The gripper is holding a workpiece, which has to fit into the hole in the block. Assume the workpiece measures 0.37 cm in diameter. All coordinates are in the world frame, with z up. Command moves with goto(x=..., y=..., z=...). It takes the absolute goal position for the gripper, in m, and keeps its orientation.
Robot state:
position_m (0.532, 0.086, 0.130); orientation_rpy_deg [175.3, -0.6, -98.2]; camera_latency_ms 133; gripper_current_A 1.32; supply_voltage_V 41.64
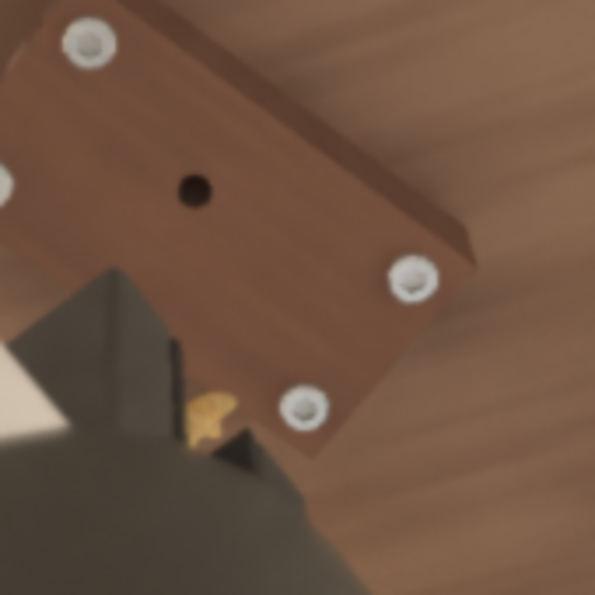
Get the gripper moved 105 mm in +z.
goto(x=0.532, y=0.086, z=0.235)
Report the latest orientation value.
[175.3, -0.6, -98.2]
